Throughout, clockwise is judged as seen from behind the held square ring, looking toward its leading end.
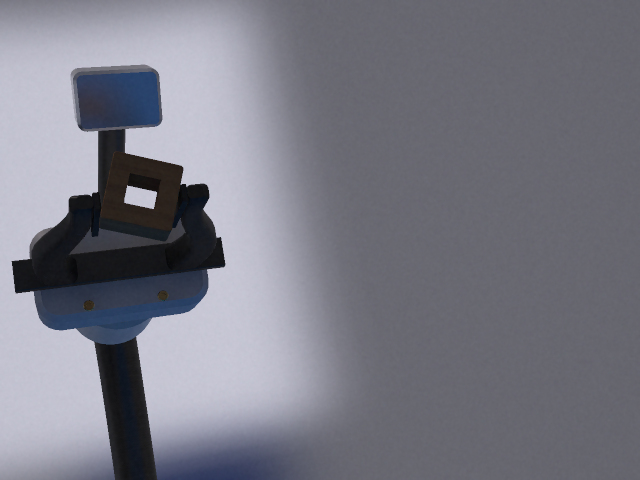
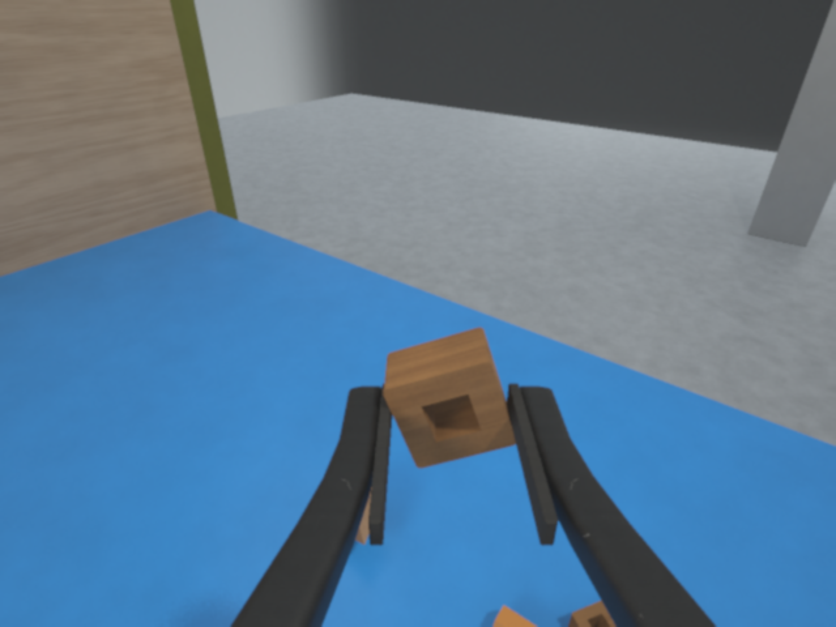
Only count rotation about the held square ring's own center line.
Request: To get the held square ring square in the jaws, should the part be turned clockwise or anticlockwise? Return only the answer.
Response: clockwise
